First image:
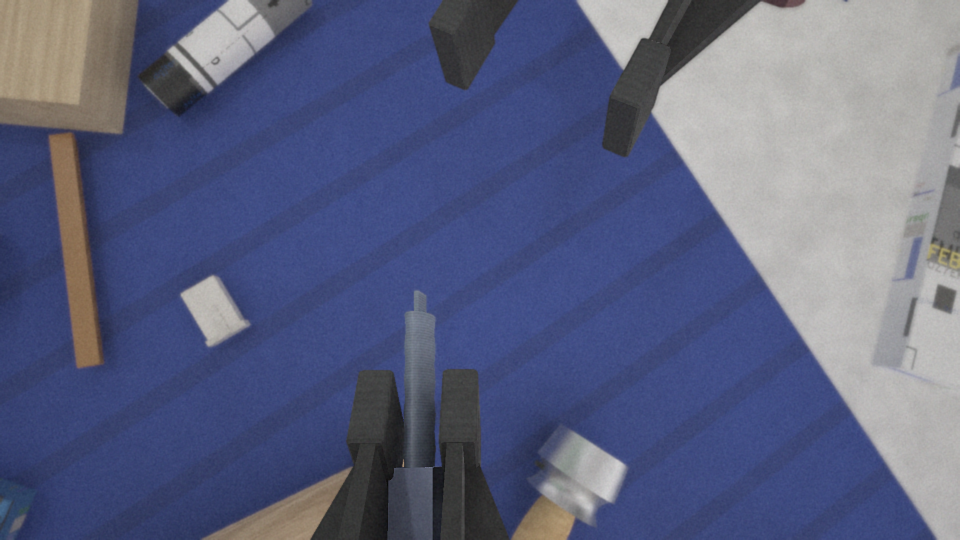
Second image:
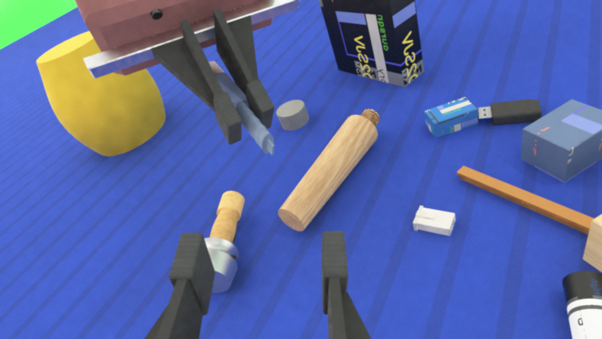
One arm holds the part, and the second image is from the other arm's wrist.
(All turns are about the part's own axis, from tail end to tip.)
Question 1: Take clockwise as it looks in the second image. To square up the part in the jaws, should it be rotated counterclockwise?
yes
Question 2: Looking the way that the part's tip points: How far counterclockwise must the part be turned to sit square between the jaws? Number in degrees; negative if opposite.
-14
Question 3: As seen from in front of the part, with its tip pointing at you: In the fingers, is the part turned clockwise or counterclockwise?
clockwise
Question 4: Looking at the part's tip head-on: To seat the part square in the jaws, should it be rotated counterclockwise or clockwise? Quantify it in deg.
counterclockwise, 14 deg
